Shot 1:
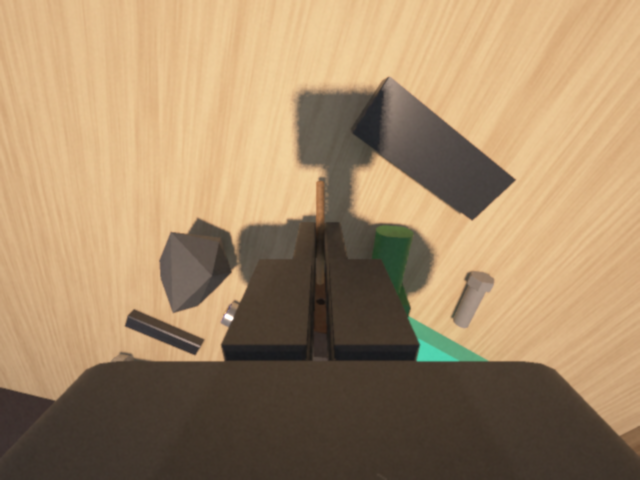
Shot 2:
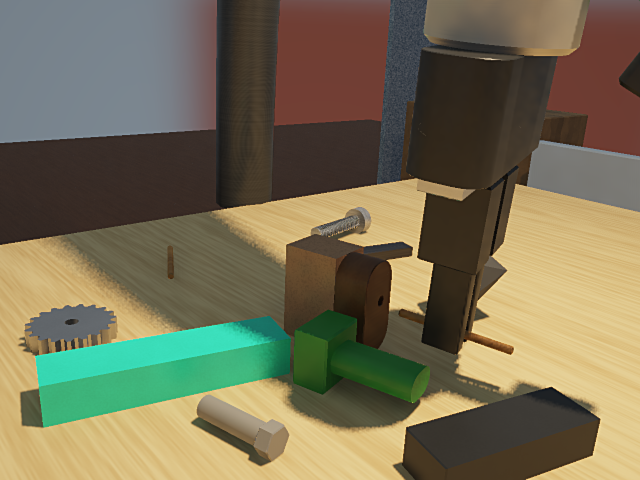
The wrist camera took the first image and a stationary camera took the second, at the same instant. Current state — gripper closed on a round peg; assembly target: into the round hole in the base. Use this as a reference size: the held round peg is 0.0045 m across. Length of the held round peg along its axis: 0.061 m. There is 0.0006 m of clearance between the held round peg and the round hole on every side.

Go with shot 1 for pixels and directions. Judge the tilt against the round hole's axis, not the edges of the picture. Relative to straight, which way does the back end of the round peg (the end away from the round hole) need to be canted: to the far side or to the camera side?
Camera side
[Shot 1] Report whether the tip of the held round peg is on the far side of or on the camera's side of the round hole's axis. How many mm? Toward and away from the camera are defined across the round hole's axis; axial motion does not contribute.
3.8 mm to the far side
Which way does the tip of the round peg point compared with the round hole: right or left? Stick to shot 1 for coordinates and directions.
Right
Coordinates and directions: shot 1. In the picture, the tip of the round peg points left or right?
right
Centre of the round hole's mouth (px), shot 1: (321, 301)
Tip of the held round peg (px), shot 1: (320, 283)
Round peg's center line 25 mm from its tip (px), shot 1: (320, 246)
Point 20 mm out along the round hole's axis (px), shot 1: (324, 275)
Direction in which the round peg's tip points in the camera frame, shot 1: [0.00, 0.91, 0.42]
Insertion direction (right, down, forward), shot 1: [-0.09, 0.87, 0.48]
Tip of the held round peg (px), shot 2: (399, 312)
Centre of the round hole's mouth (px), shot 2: (380, 301)
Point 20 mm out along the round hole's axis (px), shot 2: (413, 311)
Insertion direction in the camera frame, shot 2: [-0.81, -0.22, 0.55]
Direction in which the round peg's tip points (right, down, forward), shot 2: [-0.85, -0.26, 0.45]
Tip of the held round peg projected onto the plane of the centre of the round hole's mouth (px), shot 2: (382, 306)
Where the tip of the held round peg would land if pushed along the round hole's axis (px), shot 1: (318, 297)
